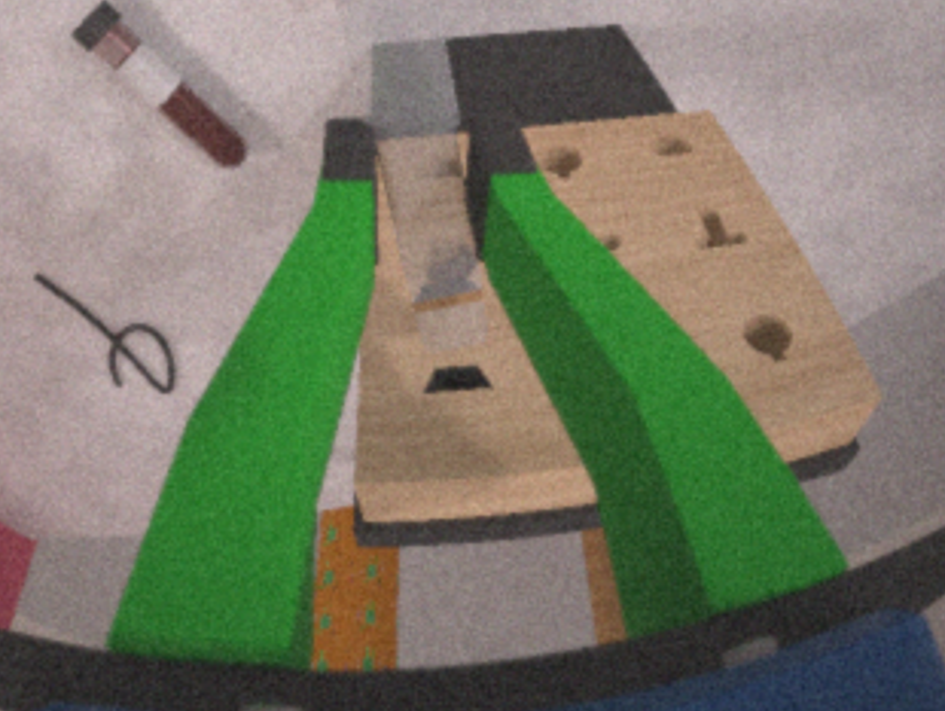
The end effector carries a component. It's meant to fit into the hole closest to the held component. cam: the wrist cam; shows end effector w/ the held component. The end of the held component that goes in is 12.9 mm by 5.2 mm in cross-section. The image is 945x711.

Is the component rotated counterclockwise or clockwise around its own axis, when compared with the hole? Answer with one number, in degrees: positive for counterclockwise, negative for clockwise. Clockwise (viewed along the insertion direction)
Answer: 3

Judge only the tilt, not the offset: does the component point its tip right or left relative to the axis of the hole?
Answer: Right

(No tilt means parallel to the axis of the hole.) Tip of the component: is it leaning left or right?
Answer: Right.

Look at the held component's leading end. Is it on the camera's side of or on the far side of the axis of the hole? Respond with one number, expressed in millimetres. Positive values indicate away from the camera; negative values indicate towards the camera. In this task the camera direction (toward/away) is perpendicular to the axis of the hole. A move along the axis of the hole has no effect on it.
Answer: 1.9

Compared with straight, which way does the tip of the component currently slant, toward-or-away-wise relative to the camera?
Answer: Toward the camera

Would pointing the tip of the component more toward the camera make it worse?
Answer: Yes

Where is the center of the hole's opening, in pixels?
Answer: (457, 378)

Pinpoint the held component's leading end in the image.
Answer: (456, 341)

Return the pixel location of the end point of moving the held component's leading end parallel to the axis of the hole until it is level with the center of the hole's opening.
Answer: (456, 371)

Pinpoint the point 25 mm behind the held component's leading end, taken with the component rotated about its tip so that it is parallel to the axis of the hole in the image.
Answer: (453, 252)

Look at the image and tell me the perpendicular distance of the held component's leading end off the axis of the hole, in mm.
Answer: 1.9
